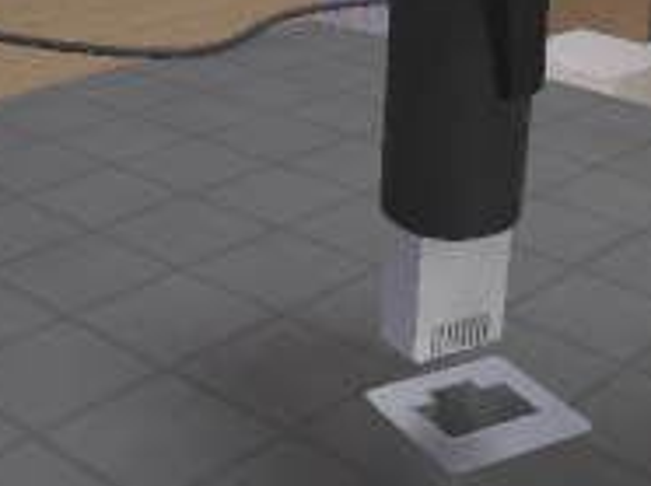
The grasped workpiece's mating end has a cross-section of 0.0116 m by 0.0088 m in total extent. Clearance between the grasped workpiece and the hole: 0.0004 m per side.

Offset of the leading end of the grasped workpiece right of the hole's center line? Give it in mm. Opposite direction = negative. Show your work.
Bottom at (441, 339), hole at (477, 410)
Gap along the axis ≈ 7.1 mm
Pushed straight in, it lands at (437, 394)
Its miss has a component of 42.1 px left
Scale that way ≈ 8.88 px/mm
Offset = 42.1 / 8.88 = 4.7 mm
Final answer: -4.7

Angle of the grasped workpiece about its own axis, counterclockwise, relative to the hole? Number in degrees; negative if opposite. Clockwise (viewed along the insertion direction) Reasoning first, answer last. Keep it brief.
Across its bottom, its midline runs from (397, 351) to (482, 328)
Matched to the hole, that would run from (396, 351) to (483, 328)
So it's rolled about 1° counterclockwise
Final answer: 1

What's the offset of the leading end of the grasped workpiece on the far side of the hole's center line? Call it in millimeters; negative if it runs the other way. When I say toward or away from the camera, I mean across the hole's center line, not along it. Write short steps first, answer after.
Bottom at (441, 339), hole at (477, 410)
Gap along the axis ≈ 7.1 mm
Pushed straight in, it lands at (437, 394)
Its miss has a component of 12.5 px away from the camera
Scale that way ≈ 4.58 px/mm
Offset = 12.5 / 4.58 = 2.7 mm
Final answer: 2.7

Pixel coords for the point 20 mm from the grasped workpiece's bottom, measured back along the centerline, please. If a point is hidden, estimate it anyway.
(453, 170)

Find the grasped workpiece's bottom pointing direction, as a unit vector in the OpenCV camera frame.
[-0.06, 0.87, 0.50]

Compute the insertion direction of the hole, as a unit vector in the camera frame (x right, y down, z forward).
[-0.06, 0.87, 0.50]
